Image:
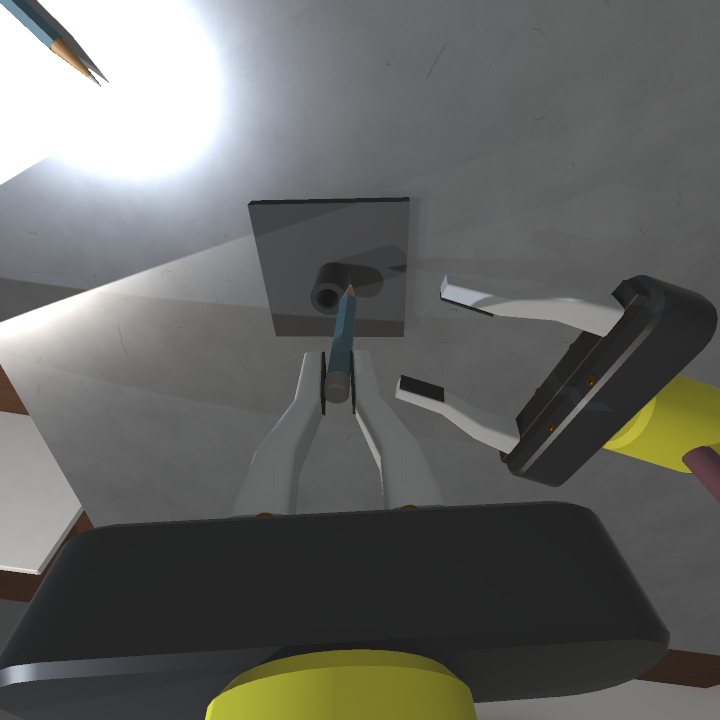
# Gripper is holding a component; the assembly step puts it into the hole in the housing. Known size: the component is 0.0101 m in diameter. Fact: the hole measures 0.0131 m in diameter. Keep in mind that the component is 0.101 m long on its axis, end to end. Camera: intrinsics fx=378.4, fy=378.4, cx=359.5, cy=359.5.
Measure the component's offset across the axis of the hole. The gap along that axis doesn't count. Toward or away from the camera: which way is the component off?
Toward the camera

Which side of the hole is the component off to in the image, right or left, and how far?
Right, 11 mm

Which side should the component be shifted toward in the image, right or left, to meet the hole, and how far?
Left, 11 mm

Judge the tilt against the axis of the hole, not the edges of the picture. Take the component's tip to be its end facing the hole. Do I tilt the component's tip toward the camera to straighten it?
Yes.
